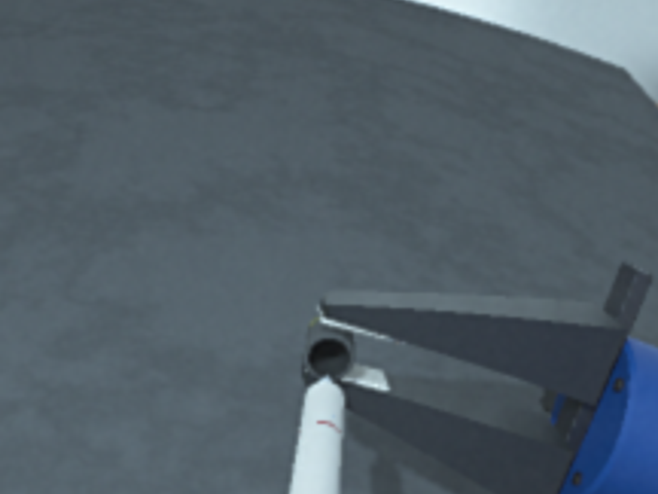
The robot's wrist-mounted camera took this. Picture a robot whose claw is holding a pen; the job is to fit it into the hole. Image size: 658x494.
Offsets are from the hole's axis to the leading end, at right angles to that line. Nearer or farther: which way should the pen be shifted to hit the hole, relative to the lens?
Nearer

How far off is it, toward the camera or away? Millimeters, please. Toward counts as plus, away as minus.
-3 mm

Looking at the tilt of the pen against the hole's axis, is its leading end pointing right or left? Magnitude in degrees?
Right, 1 deg

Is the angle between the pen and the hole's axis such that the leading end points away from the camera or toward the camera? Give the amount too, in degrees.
Toward, 1 deg

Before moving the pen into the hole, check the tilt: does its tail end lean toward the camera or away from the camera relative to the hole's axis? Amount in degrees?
Away, 1 deg
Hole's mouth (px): (329, 358)
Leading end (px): (326, 378)
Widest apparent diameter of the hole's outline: 42 px
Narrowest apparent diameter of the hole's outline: 40 px
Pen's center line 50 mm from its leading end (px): (319, 449)
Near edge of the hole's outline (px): (330, 337)
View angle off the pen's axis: 19 deg
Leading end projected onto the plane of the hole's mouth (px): (327, 367)
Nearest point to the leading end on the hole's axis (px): (328, 368)
